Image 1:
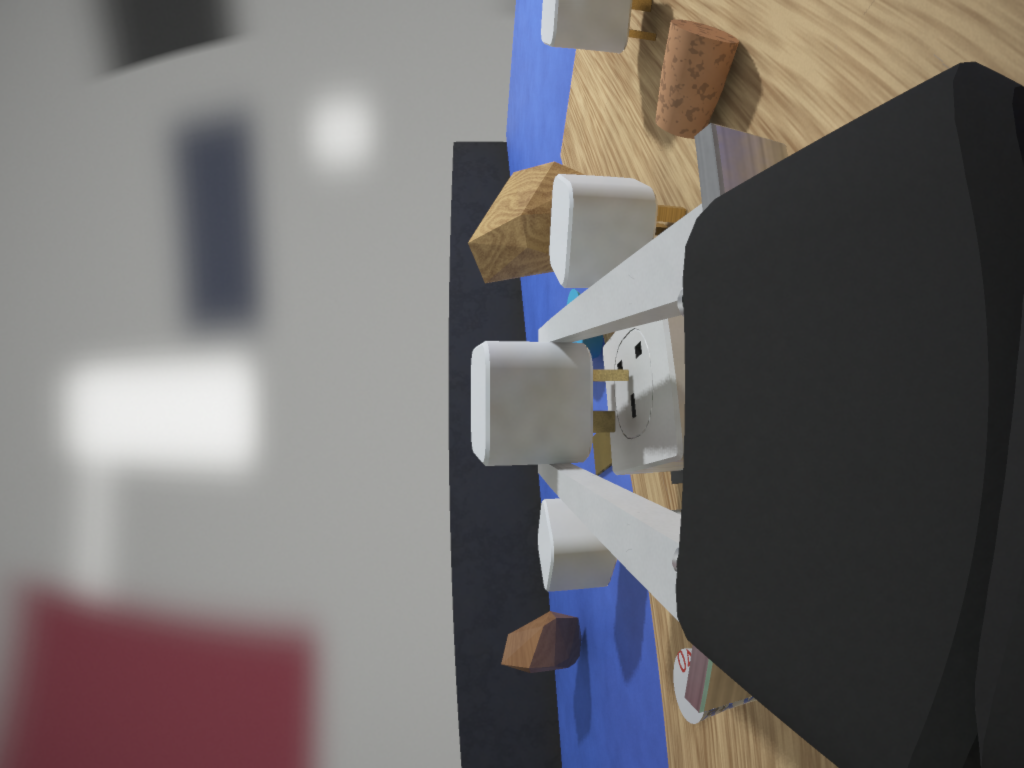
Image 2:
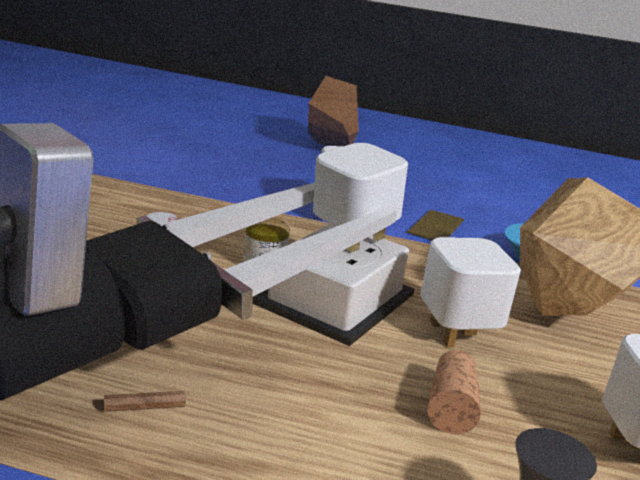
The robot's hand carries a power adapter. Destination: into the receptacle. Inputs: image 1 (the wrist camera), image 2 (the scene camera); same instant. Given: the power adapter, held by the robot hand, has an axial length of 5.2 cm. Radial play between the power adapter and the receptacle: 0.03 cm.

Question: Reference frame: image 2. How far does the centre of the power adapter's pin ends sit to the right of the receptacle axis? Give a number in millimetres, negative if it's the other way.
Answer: 3.3

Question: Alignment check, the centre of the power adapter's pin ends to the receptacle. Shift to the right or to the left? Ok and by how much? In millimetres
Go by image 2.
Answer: Left, 3.3 mm

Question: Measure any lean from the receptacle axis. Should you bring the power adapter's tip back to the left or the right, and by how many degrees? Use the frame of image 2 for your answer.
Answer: The left, 3°

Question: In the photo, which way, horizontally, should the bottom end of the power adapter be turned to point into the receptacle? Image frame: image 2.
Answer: Left

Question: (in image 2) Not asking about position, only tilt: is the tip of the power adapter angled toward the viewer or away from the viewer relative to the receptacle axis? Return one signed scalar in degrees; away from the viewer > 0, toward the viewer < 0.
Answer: 5

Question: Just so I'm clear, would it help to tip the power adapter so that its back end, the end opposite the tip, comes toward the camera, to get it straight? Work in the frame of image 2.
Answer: No

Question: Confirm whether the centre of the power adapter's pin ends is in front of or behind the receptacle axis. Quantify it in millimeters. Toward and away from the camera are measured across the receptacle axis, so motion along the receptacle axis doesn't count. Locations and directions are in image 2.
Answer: Behind, 13.1 mm

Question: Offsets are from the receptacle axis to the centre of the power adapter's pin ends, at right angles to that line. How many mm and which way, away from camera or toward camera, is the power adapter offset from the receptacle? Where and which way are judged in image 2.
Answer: 13.1 mm away from the camera.

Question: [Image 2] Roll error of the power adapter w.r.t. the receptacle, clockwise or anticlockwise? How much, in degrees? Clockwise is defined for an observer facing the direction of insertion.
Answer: Clockwise, 14 degrees

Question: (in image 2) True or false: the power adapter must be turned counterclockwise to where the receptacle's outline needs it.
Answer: True
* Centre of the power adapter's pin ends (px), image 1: [614, 401]
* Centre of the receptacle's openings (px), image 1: [631, 385]
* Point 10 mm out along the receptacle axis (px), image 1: [604, 385]
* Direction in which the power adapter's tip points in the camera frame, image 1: [0.98, 0.00, 0.19]
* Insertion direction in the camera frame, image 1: [1.00, -0.02, 0.09]
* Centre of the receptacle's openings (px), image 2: [347, 250]
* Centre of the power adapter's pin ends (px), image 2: [354, 238]
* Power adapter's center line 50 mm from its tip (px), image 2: [361, 161]
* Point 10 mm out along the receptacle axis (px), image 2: [349, 235]
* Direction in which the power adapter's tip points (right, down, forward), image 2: [-0.06, 0.87, 0.49]
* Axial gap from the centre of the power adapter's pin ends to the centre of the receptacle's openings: 2.9 mm
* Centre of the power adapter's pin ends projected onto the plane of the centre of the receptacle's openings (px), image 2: [354, 242]
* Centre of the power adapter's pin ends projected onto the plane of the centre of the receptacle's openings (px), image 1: [621, 401]

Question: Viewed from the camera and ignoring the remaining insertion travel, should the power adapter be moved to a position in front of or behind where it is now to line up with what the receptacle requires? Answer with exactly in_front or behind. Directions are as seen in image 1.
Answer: in_front

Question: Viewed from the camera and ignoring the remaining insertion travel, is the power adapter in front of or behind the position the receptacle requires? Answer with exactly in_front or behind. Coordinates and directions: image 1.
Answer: behind

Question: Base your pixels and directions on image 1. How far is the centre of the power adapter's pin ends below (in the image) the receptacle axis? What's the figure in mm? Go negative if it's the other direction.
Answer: 5.7

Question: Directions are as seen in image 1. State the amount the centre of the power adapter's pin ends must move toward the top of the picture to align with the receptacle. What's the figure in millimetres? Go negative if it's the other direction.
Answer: 5.7
